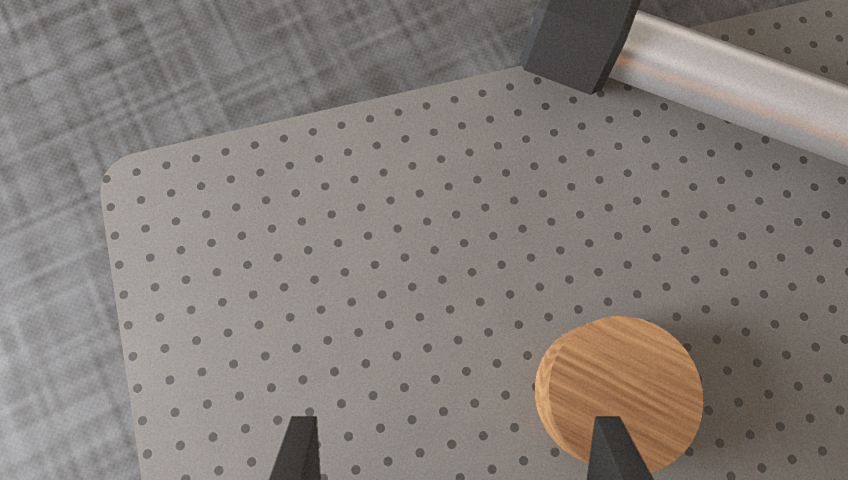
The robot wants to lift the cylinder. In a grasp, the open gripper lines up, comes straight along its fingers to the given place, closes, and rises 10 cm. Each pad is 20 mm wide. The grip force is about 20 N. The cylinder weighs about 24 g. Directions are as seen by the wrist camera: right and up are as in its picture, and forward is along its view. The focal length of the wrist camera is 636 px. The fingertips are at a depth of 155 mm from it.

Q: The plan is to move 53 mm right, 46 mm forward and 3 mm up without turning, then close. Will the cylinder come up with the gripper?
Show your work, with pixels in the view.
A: Open fingertips: [510, 391] and [718, 392]
Their height above the table: 16 mm
Way in: clear.
The fingers overlap it by 16 mm from their tips.
Width at the pads: 46 mm
Once gripped, the pads press on it head-on.
Weight: about 24 g
Center of mass: [614, 393]
The pads can hold that.
Answer: Yes

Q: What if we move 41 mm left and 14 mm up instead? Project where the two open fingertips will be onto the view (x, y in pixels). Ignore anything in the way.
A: [149, 394] and [422, 394]

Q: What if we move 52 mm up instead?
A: [319, 236] and [590, 238]
